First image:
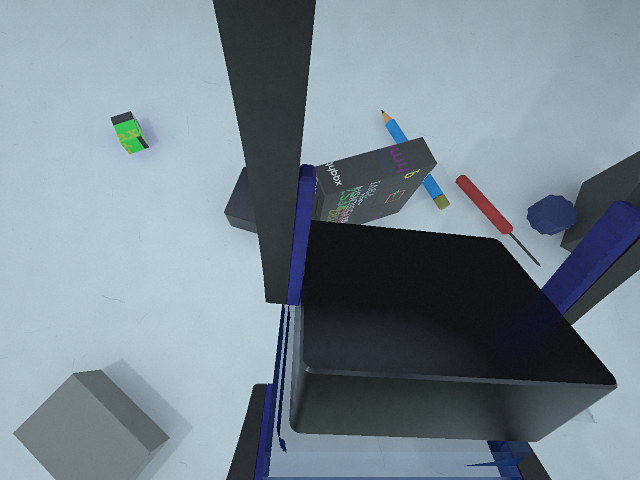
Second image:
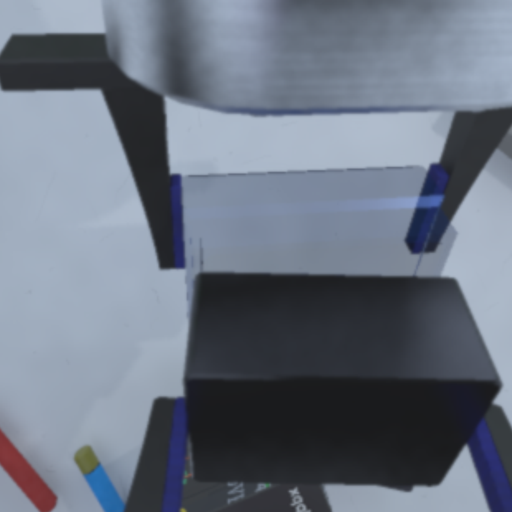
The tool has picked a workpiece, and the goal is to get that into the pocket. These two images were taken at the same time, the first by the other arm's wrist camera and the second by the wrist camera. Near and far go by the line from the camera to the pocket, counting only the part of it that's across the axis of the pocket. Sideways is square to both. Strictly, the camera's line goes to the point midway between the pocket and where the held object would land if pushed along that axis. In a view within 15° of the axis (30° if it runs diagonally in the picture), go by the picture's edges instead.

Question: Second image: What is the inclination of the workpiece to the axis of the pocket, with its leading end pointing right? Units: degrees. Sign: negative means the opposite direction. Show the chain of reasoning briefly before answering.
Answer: Leading end at [315, 334]
20 mm back along its center line: [327, 431]
If it were straight, that would be at [341, 430]
The difference has a component of 13.8 px left
At about 5.6 px/mm, that's 13.8 / 5.6 = 2.5 mm
Its back end leans asin(2.5 / 20) = 7° that way, so its leading end points right
Answer: 7
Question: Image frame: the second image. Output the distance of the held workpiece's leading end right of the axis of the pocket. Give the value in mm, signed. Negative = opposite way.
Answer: -1.4
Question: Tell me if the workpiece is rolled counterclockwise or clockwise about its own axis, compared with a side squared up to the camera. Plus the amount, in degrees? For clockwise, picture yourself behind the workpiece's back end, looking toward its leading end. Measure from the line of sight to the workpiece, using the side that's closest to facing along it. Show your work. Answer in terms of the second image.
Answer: Across its leading end, its midline runs from [199, 332] to [431, 337]
Square to the camera, that would run from [201, 345] to [435, 324]
So it's rolled about 11° clockwise
Answer: clockwise, 11°
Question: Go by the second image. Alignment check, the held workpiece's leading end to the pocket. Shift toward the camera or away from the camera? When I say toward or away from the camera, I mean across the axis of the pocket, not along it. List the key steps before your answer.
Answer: The second image: leading end at [315, 334], pocket at [315, 310]
The first image: leading end at [397, 347], pocket at [380, 355]
Let g be the gap along the axis, d the offset away from the second image's camera, and s the offset to the right in the second image
s ≈ -1.4 mm
In the second image it looks 4.8 mm out along the axis: 0.81 g + 0.58 d = 4.8
In the first image it looks 3.5 mm across the axis (right is positive): -0.61 d - 0.79 s = 3.5
Solving: g = 8.7 mm, d = -3.9 mm
Answer: away
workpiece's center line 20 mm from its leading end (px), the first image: [426, 289]
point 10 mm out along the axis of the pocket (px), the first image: [385, 332]
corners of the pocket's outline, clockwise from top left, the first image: [289, 297], [449, 297], [516, 441], [275, 441]
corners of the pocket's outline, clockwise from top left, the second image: [202, 255], [446, 240], [402, 352], [204, 369]
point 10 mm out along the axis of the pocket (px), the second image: [326, 348]
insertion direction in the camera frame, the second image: [-0.12, -0.60, 0.79]
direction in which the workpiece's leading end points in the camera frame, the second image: [0.01, -0.60, 0.80]
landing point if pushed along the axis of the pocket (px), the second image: [306, 301]
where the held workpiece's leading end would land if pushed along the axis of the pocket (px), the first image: [391, 366]
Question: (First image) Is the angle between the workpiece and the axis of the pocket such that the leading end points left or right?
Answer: left
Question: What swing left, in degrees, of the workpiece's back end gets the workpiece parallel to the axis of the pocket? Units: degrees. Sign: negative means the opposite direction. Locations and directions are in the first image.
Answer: 7
